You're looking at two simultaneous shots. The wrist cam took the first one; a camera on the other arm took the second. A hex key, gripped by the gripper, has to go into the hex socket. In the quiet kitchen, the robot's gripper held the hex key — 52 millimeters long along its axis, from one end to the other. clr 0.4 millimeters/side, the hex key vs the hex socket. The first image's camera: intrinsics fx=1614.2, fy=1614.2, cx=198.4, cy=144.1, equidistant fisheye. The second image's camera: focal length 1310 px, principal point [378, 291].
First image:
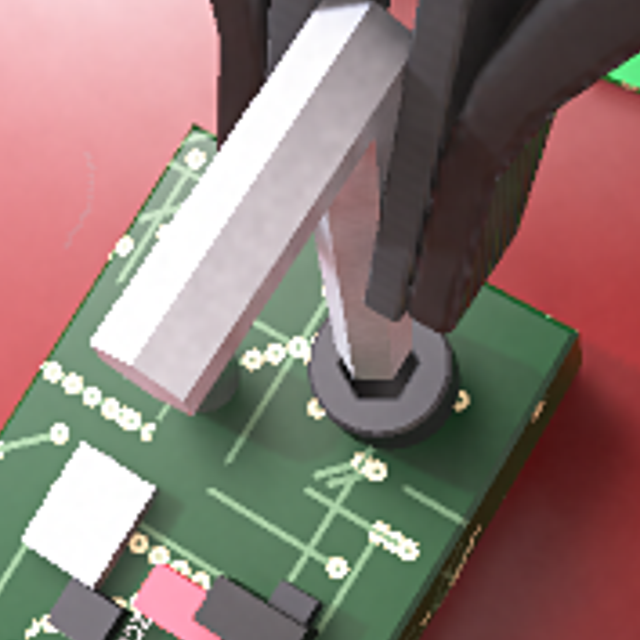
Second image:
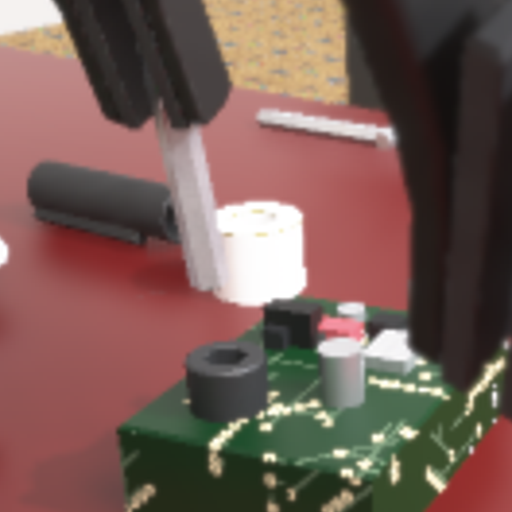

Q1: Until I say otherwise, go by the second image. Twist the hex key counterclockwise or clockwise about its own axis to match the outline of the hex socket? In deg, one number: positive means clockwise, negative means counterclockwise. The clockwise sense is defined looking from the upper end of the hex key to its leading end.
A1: 0
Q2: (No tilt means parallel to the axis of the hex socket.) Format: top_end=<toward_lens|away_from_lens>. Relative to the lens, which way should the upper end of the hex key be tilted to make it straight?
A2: top_end=away_from_lens
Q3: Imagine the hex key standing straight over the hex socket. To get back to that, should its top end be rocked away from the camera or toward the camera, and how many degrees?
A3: Away from the camera, 3 degrees.
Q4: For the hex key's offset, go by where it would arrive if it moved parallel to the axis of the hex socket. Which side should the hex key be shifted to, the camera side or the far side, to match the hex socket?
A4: The camera side, 1.0 mm.
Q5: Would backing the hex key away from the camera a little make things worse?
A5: Yes
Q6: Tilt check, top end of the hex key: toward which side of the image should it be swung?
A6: Right
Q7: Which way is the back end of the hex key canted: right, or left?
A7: It's canted left.
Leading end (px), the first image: [374, 347]
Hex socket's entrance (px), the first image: [378, 363]
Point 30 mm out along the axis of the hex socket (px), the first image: [315, 276]
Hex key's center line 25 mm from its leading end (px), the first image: [362, 241]
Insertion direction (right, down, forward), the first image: [0.24, 0.32, 0.92]
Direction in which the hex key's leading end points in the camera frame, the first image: [0.13, 0.38, 0.92]
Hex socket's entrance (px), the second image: [225, 355]
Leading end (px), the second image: [211, 284]
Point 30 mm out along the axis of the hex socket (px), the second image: [209, 160]
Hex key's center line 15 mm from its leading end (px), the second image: [190, 188]
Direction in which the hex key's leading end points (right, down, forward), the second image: [0.14, 0.89, 0.43]
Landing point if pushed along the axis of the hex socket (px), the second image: [217, 353]
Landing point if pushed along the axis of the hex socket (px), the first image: [393, 374]
